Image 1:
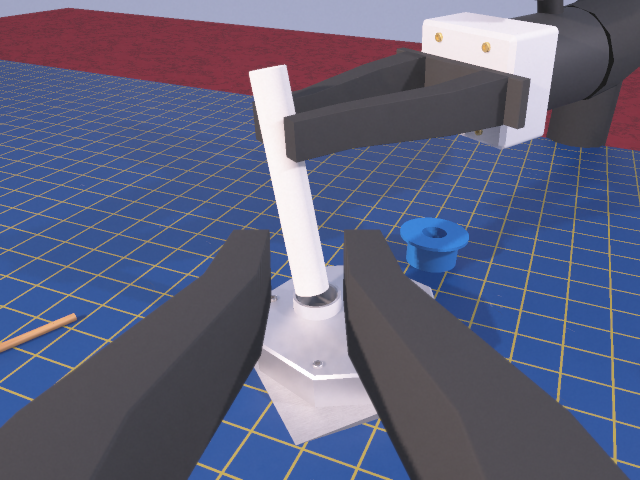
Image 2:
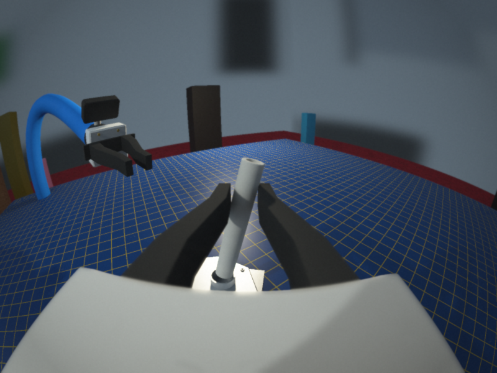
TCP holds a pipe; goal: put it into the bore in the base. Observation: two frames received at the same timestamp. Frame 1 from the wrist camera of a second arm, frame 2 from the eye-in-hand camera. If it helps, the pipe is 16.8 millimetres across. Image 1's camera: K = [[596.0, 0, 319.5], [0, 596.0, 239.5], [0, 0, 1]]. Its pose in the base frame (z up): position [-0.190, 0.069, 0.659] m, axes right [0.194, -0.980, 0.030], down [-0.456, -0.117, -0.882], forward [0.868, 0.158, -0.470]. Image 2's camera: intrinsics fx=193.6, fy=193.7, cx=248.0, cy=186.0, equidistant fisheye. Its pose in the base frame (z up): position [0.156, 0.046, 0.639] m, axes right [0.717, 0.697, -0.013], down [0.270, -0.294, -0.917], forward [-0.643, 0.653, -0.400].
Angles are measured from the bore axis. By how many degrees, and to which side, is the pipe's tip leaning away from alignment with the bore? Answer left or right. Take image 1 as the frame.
7 degrees, right
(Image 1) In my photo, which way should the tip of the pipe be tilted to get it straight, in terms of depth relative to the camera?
Away from the camera
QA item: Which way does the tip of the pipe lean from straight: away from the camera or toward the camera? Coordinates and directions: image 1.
The tip leans 12° toward the camera.
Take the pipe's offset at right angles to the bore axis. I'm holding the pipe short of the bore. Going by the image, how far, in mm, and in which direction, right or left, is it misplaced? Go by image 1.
2 mm, left
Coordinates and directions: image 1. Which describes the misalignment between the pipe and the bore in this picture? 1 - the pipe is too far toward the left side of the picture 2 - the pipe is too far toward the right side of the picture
1
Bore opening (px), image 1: [316, 293]
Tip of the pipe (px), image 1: [312, 289]
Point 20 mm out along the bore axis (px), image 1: [314, 259]
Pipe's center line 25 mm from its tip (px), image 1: [302, 242]
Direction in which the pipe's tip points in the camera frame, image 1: [0.18, 0.93, 0.31]
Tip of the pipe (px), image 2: [224, 272]
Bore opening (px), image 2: [222, 274]
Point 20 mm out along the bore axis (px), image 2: [220, 259]
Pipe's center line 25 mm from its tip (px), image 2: [229, 252]
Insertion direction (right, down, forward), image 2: [0.00, 0.95, 0.32]
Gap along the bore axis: 2 mm
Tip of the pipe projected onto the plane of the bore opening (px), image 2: [224, 273]
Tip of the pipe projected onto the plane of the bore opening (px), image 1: [312, 293]
